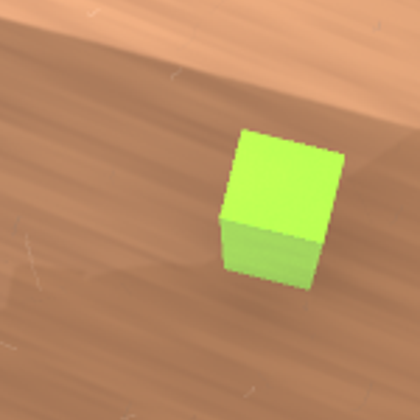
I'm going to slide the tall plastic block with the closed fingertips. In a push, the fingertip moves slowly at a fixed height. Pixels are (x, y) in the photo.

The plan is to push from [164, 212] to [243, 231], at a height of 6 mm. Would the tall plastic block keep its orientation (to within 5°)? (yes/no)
yes
